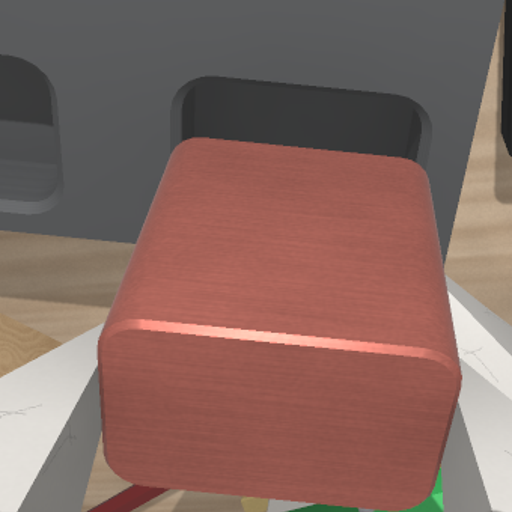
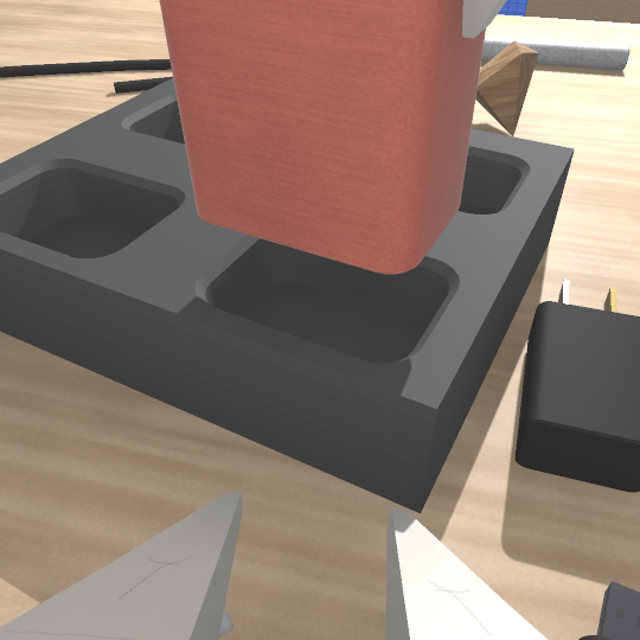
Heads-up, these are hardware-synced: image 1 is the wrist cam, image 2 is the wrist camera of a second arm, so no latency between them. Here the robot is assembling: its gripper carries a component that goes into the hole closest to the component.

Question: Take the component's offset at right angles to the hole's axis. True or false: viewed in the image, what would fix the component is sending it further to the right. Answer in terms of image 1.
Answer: False

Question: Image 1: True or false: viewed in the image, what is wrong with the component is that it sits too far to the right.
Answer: True

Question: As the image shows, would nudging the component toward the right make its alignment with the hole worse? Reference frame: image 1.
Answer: Yes
